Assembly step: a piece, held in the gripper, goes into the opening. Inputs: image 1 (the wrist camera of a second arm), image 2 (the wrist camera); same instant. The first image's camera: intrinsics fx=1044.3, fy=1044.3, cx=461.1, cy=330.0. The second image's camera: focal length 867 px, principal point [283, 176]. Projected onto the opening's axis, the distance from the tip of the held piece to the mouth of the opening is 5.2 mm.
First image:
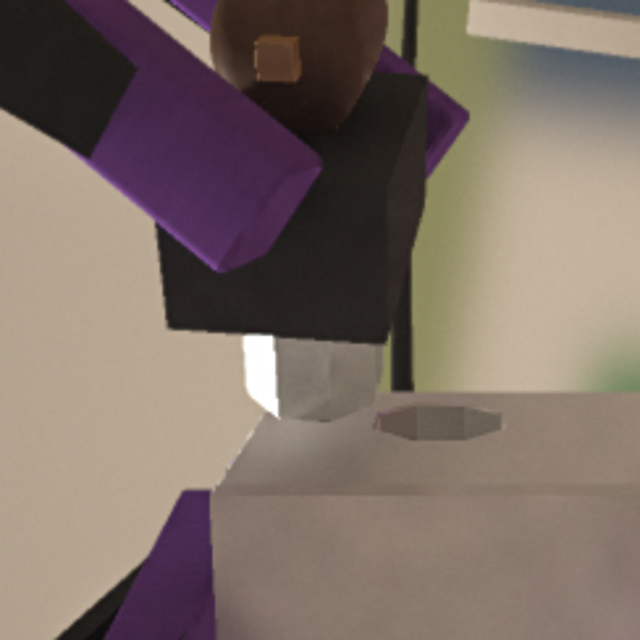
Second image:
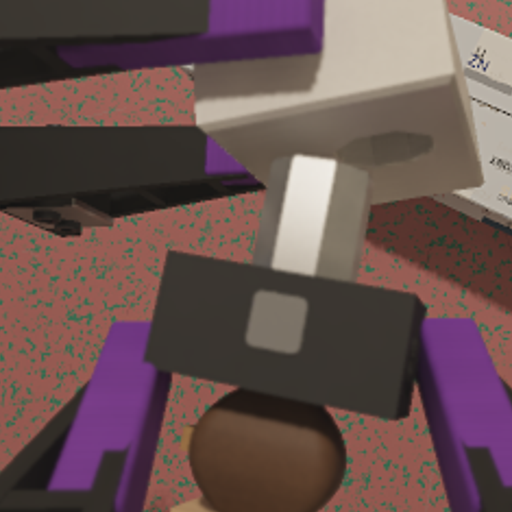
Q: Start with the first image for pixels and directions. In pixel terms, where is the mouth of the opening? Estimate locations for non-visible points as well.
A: [439, 420]

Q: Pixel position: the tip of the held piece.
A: [317, 387]

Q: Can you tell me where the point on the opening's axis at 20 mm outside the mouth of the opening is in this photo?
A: [438, 230]

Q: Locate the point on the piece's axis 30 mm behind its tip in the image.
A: [306, 87]

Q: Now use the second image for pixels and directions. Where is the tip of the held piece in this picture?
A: [324, 169]

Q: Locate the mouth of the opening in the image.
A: [384, 151]

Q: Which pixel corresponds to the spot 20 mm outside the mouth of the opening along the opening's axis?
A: [404, 294]

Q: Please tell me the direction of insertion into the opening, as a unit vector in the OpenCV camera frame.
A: [-0.09, -0.94, 0.32]

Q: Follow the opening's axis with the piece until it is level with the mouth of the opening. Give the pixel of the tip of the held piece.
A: [320, 130]

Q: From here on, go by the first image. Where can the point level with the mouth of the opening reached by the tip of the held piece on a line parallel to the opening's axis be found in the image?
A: [318, 438]

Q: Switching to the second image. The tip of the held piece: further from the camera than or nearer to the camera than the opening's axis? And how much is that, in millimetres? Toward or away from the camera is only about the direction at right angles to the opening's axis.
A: Nearer, 10.6 mm

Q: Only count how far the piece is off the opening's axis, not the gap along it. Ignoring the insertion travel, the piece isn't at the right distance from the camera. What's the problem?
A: It's too close to the camera.

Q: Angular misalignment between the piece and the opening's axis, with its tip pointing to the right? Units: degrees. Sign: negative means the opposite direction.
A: 17.0

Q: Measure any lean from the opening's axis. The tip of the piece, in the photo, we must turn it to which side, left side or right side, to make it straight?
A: left

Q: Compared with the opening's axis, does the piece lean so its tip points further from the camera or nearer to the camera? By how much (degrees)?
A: Nearer, 5.5°

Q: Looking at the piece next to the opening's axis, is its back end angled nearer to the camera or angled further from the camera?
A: Further
